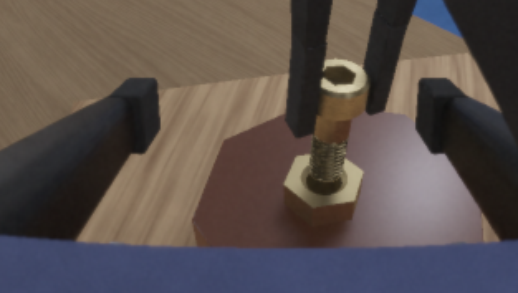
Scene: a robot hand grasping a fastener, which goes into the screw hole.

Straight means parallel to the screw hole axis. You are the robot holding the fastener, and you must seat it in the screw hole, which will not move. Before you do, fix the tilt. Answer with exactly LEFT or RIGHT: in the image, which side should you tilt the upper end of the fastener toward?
LEFT
